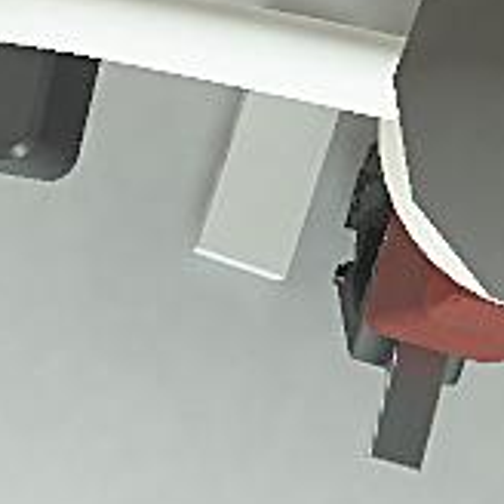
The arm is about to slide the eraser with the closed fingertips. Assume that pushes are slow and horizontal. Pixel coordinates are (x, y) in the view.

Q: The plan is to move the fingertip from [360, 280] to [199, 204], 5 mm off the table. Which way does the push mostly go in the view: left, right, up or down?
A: left

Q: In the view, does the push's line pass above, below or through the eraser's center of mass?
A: Below it

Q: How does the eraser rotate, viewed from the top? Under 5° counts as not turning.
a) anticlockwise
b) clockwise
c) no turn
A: b
